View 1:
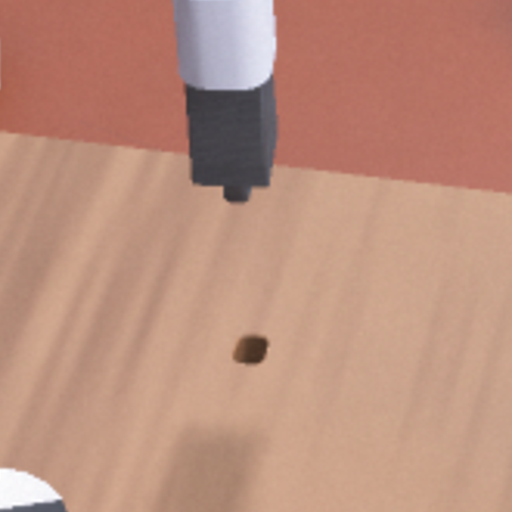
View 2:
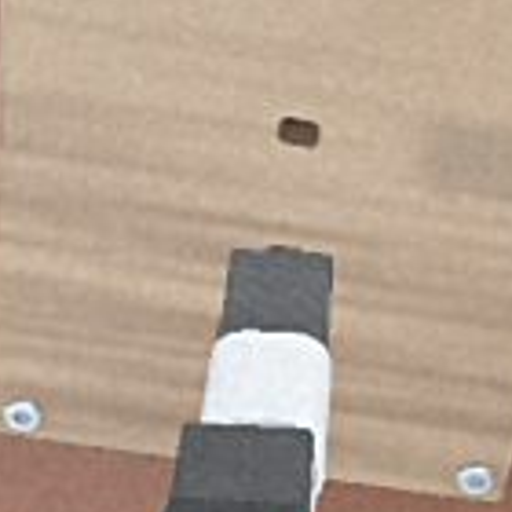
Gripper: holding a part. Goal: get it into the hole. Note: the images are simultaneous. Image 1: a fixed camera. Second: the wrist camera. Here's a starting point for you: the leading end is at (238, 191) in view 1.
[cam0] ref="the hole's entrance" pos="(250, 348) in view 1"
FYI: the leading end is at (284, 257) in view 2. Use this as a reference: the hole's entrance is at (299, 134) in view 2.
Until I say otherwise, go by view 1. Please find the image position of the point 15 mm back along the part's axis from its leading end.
(230, 89)

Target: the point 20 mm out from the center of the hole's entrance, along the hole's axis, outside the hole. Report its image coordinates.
(240, 219)

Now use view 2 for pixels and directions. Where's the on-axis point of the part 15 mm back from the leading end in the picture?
(274, 346)

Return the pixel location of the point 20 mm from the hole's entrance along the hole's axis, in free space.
(287, 234)

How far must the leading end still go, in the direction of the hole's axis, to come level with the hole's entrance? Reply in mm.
24.2 mm

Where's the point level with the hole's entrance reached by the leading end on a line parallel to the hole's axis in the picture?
(299, 134)

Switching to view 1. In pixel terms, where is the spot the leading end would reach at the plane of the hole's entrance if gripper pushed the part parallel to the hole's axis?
(250, 348)

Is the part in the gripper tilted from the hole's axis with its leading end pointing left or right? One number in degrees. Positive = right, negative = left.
0

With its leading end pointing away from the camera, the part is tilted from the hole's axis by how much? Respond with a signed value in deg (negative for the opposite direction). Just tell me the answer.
0

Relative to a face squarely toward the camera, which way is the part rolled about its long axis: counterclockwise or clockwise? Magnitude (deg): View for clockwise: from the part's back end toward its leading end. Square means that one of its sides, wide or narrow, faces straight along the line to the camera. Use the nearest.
Can't tell exactly from this view: somewhere between 28° clockwise and 3° counterclockwise. A closer look or another angle would help.

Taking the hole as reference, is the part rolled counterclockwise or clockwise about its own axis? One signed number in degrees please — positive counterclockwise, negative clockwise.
7
